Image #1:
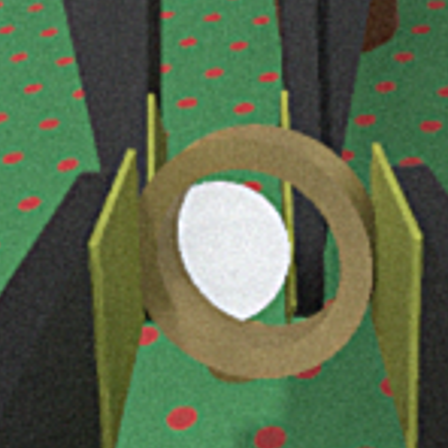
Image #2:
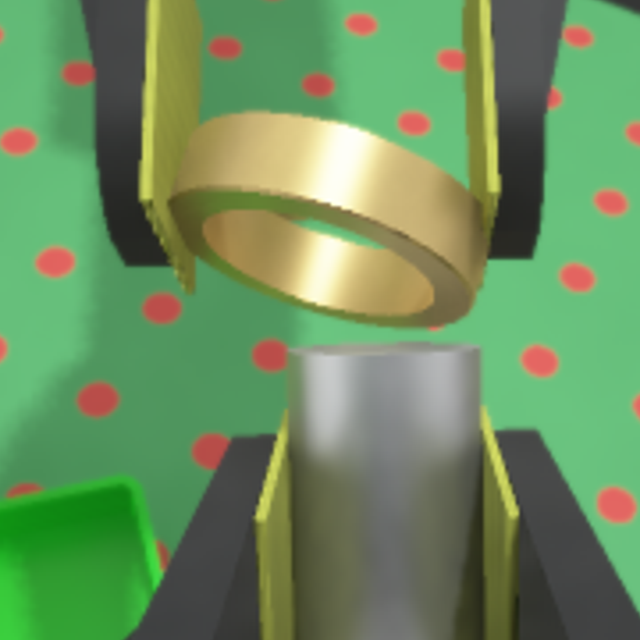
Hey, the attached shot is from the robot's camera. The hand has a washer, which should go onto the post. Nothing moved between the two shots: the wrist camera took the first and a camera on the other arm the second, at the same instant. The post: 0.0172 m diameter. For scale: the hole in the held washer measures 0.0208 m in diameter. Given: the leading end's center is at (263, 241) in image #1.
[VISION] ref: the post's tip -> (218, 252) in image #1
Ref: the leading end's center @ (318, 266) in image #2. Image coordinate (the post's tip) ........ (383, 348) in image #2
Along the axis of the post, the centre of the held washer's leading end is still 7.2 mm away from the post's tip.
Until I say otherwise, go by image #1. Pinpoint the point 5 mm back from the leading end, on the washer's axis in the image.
(251, 256)
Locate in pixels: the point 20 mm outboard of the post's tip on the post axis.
(211, 251)
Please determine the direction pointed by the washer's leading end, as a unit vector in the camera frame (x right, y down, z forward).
[0.25, -0.24, 0.94]
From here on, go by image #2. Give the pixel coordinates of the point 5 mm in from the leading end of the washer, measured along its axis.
(334, 214)
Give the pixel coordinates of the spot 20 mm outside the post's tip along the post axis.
(378, 115)
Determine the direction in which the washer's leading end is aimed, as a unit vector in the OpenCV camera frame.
[-0.27, 0.93, -0.25]
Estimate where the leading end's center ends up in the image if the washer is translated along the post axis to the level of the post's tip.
(320, 350)
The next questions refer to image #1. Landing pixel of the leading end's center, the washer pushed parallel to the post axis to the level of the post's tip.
(263, 242)
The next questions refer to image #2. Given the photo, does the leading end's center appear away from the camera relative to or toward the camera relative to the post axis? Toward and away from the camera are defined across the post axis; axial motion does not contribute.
Toward
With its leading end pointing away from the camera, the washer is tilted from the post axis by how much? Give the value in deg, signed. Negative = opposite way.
-20
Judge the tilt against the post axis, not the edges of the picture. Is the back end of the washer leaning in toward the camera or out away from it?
away
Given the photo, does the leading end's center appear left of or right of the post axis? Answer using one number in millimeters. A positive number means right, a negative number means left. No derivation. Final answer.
-5.5
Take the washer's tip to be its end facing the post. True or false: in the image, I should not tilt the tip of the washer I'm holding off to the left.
True
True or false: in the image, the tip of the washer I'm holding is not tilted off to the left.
False
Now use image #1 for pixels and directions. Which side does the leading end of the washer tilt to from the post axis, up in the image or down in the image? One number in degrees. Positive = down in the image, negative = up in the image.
-20
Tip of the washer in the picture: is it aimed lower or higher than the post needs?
higher
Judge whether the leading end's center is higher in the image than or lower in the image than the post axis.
Higher
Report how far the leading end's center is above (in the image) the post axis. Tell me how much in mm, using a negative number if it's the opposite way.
1.2
